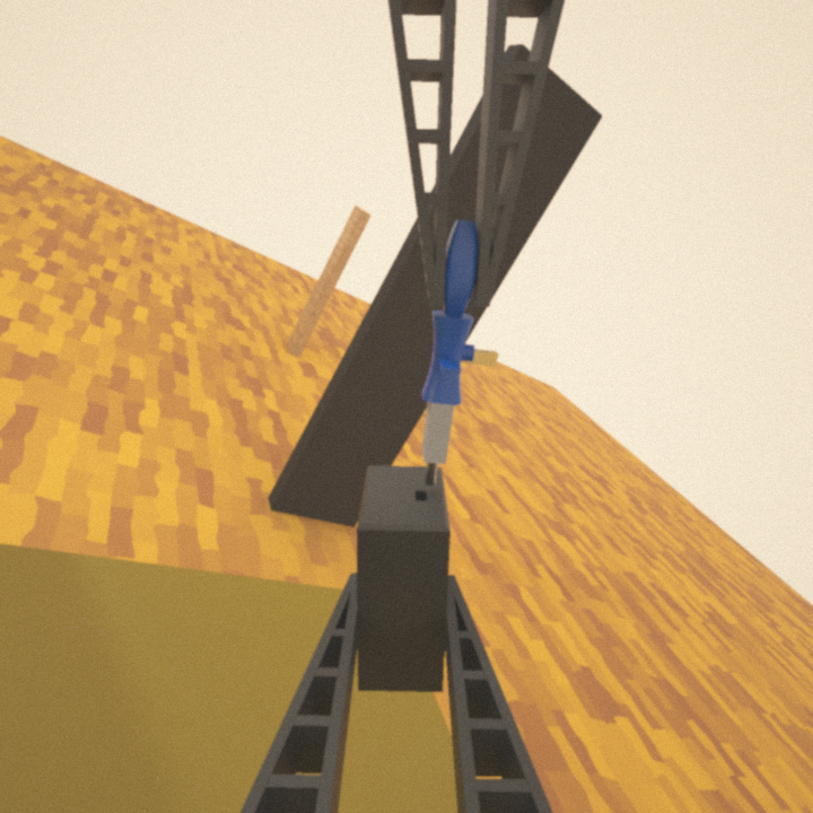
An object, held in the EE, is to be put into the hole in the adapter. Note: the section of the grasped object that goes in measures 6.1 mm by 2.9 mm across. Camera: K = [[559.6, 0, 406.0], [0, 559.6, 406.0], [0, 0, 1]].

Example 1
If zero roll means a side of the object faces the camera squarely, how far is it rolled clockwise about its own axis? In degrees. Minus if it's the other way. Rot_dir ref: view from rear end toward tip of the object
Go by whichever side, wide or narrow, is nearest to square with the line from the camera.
-6
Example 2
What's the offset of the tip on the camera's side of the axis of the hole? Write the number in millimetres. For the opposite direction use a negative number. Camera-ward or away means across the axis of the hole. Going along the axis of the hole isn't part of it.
-3.7
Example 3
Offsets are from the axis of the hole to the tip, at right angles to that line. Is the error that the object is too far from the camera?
Yes
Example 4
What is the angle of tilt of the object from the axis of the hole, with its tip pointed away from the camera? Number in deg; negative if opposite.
-1
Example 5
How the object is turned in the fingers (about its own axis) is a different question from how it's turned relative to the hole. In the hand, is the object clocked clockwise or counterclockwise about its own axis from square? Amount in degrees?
0 degrees
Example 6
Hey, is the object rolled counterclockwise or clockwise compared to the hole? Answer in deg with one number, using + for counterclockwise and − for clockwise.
1
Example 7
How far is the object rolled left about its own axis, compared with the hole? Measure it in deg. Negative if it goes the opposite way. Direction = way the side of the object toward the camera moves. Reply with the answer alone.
-1
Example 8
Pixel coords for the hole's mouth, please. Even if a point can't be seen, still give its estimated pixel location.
(420, 495)
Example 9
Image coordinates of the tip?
(429, 481)
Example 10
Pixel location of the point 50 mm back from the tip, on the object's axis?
(453, 307)
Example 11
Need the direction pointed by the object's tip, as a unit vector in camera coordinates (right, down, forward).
[-0.11, 0.95, 0.29]
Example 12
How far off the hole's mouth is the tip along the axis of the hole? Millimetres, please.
2.8 mm
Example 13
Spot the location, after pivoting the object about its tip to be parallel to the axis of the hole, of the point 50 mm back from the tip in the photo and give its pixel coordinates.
(435, 306)
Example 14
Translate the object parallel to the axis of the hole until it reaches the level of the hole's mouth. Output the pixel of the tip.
(429, 490)
